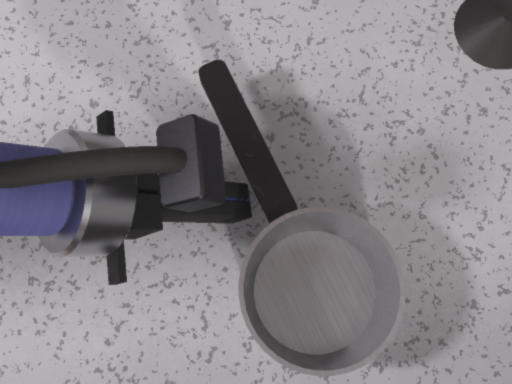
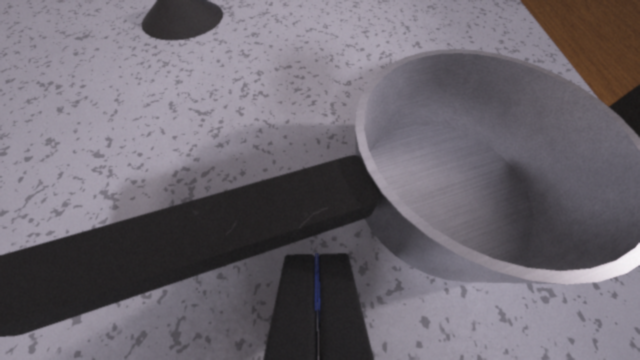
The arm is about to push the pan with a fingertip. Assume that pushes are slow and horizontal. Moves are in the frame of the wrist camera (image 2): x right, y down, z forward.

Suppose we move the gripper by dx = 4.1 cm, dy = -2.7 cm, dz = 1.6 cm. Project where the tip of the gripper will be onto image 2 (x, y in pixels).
[399, 210]

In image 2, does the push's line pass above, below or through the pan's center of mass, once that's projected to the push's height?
Through it

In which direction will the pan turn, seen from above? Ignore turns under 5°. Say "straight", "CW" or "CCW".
straight

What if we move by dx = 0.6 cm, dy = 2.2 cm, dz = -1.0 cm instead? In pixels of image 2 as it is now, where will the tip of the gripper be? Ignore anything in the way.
[331, 344]

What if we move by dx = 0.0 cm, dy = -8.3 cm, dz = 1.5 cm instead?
[317, 96]

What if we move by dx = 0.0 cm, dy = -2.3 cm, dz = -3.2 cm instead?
[315, 244]

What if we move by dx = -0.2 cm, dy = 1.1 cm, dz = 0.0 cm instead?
[311, 302]
